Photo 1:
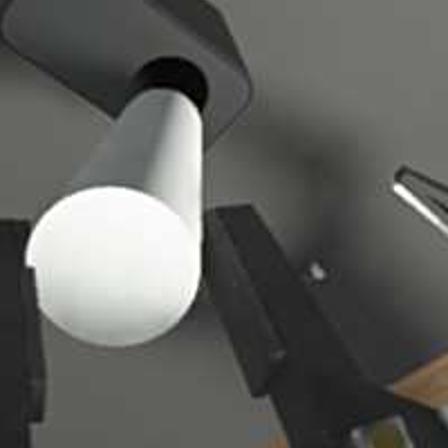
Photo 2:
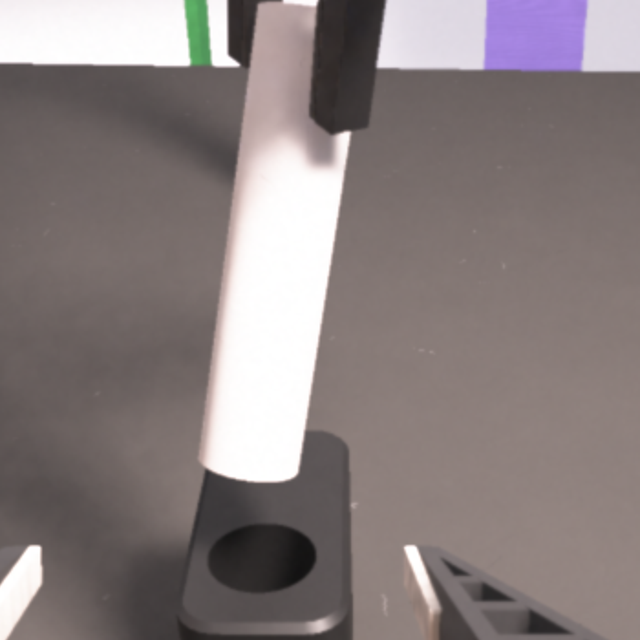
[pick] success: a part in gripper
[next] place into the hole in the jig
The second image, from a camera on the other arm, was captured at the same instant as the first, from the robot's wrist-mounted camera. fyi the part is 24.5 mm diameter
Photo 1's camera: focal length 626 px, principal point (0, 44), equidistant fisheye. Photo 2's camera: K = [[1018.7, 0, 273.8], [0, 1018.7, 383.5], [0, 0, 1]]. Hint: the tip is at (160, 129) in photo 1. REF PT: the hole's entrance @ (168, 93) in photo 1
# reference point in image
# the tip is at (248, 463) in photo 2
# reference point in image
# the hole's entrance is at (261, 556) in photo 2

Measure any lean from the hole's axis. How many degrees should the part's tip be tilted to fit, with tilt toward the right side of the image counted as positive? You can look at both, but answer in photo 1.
-4°

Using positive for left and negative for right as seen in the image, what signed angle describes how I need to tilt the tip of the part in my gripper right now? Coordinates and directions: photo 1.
4°

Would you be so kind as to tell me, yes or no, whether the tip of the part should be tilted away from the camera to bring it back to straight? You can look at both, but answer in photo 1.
No

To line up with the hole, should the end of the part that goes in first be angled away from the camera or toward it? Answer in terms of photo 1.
toward

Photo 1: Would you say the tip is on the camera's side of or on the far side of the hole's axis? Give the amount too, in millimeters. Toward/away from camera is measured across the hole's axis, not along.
camera's side, 1.2 mm
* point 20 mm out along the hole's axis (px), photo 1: (173, 122)
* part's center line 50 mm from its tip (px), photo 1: (146, 171)
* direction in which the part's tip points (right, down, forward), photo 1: [0.31, -0.06, 0.95]
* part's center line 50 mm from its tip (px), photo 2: (277, 261)
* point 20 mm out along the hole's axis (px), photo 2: (256, 492)
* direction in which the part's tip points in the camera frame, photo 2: [-0.14, 0.96, 0.22]
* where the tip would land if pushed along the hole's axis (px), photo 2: (254, 547)
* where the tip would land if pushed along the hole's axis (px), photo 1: (156, 92)
